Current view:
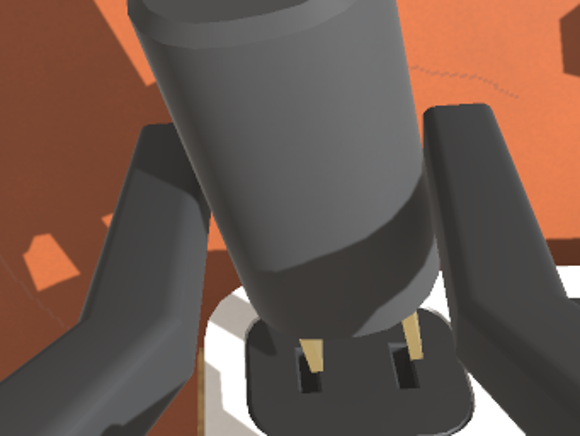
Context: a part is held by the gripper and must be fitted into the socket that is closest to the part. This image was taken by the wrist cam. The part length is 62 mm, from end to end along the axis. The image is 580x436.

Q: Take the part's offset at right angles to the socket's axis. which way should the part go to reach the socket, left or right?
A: left
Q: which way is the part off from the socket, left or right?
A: right
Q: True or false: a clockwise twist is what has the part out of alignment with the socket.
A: True
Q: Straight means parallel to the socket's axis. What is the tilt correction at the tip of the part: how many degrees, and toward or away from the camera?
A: 12.3° toward the camera
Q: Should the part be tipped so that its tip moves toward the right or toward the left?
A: Its tip should move toward the left.
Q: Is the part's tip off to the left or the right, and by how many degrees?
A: The right, 11.9°
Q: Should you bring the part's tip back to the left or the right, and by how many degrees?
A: The left, 11.9°
